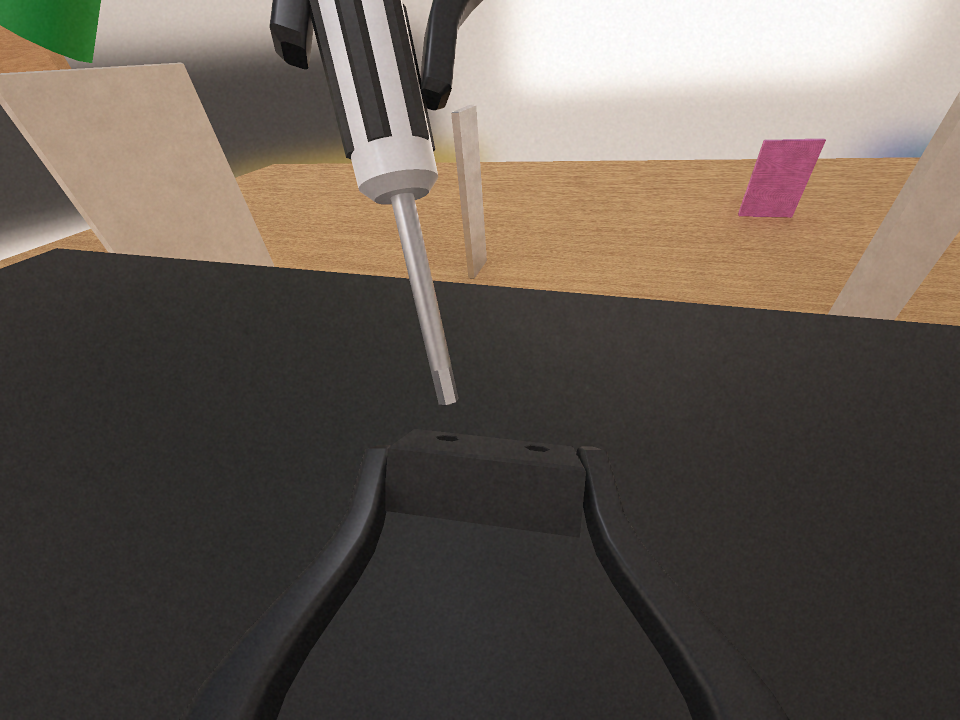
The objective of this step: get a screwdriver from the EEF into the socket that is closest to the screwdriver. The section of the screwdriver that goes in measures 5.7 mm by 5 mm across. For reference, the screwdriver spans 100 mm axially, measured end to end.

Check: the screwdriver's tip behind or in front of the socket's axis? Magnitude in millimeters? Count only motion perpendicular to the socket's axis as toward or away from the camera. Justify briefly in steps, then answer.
Leading end at (449, 402), socket at (447, 438)
Gap along the axis ≈ 9.4 mm
Pushed straight in, it lands at (446, 436)
Its miss has a component of 1.4 px away from the viewer
Scale that way ≈ 0.9 px/mm
Offset = 1.4 / 0.9 = 1.6 mm
Final answer: behind, 1.6 mm
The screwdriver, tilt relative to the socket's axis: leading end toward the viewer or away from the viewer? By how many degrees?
away, 8°
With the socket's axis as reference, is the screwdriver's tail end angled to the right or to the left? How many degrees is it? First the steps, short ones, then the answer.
Leading end at (449, 402)
50 mm back along its center line: (406, 213)
If it were straight, that would be at (464, 218)
The difference has a component of 56.3 px to the left
At about 3.89 px/mm, that's 56.3 / 3.89 = 14.5 mm
Its tail end leans asin(14.5 / 50) = 17° that way, so its leading end points to the right
Final answer: left, 17°
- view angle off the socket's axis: 76°
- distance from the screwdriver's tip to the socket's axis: 1.6 mm
